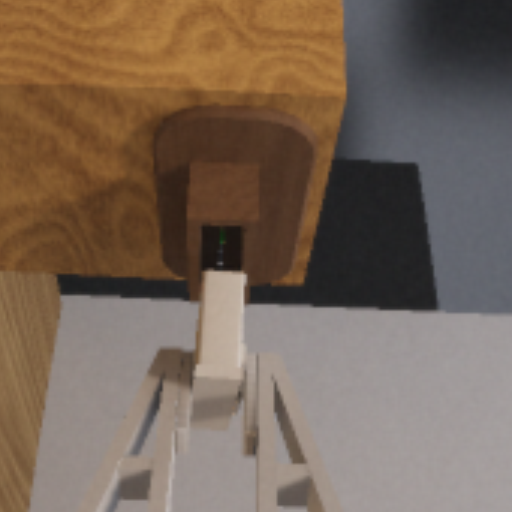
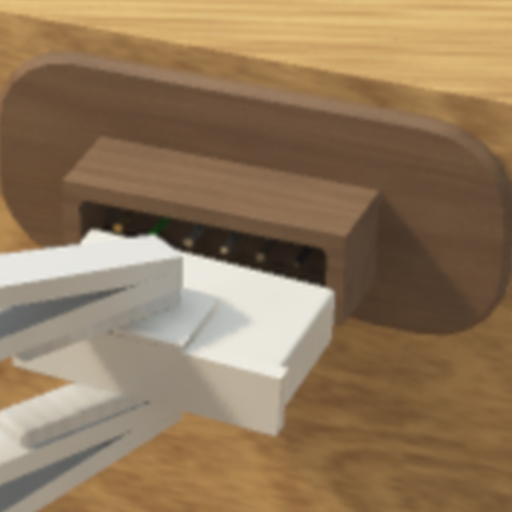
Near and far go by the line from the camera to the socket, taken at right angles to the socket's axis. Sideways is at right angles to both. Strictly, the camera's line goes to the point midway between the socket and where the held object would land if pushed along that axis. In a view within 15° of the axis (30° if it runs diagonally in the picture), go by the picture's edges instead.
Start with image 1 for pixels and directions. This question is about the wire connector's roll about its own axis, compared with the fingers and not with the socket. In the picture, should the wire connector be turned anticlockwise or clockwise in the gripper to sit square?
anticlockwise
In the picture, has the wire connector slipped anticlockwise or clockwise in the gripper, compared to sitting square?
clockwise
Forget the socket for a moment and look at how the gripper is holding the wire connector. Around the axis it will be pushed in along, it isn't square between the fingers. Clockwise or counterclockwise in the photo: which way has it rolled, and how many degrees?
clockwise, 3.0 degrees
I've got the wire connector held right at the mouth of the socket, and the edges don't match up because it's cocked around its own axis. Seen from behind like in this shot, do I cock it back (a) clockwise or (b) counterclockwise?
b
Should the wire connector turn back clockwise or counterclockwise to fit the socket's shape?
counterclockwise
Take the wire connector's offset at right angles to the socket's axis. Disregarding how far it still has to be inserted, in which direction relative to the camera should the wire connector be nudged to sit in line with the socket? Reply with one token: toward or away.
toward
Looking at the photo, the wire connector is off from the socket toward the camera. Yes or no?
No
